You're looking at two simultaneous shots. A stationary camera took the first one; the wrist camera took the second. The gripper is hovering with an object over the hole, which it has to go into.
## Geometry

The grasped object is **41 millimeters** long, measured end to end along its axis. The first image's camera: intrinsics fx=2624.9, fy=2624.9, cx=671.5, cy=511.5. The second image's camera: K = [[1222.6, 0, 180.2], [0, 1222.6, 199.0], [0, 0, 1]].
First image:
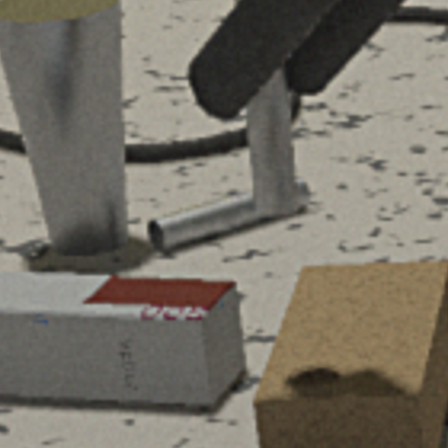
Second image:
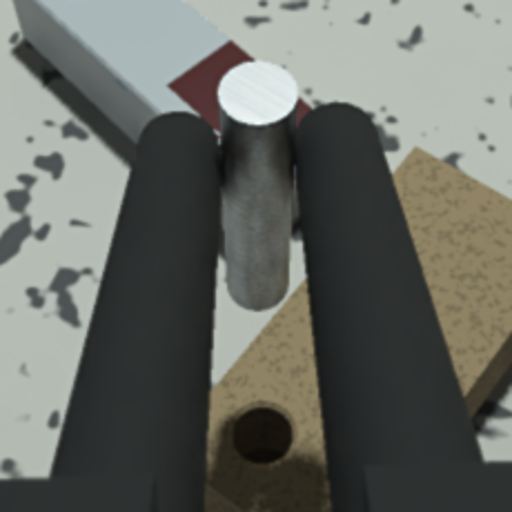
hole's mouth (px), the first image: [316, 374]
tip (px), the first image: [277, 209]
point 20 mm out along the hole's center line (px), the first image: [304, 277]
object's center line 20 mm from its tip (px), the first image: [267, 106]
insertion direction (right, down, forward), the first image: [0.04, 0.89, 0.45]
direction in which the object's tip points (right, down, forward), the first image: [0.02, 0.90, 0.44]
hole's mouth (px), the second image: [262, 433]
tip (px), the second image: [257, 283]
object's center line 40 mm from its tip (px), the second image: [258, 99]
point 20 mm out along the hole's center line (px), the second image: [259, 377]
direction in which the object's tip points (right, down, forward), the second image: [0.05, 0.54, 0.84]
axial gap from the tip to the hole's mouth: 31 mm
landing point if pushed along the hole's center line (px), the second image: [262, 382]
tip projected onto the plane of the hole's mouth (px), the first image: [295, 361]
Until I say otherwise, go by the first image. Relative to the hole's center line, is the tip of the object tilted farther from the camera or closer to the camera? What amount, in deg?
closer, 1°
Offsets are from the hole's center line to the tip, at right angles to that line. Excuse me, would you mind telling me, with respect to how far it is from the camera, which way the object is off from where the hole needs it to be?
Too far from the camera
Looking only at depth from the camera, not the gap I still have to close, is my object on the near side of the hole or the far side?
It's on the far side.
